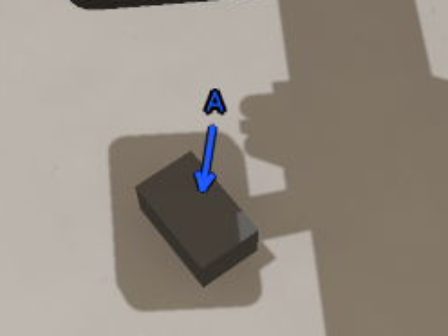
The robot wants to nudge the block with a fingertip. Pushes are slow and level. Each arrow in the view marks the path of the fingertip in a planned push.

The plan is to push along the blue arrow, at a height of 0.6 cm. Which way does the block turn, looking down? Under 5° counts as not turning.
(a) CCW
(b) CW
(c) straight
a
